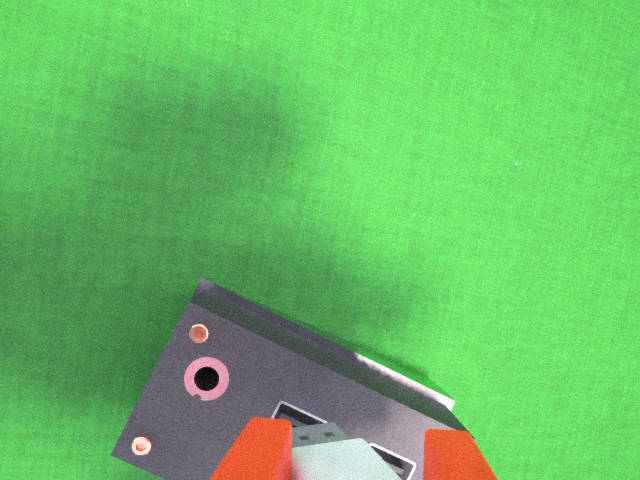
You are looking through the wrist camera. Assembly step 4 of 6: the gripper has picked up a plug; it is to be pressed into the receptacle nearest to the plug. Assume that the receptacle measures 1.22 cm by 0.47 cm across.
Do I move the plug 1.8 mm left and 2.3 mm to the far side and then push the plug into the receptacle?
Not yet. Tilt the plug's back end 13° left and 2° to the far side, pivoting on its tip. Turn it 26° clockwise, as seen from its back end. Then make that move, and guide it straight in.
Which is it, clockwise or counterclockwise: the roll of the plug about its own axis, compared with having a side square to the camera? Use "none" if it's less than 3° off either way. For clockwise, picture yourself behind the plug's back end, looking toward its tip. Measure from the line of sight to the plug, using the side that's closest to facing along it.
clockwise
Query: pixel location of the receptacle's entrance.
x=299, y=422
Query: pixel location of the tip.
x=308, y=435
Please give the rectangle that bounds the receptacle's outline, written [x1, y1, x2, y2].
[272, 402, 326, 441]
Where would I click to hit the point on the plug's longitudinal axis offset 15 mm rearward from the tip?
x=332, y=470
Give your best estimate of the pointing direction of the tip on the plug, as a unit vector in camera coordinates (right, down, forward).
[-0.31, 0.02, 0.95]
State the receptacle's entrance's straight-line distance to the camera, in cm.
11.0 cm
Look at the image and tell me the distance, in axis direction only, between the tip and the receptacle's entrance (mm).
11.4 mm
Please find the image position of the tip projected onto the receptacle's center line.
x=301, y=446
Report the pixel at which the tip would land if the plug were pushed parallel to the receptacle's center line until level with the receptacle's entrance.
x=306, y=412
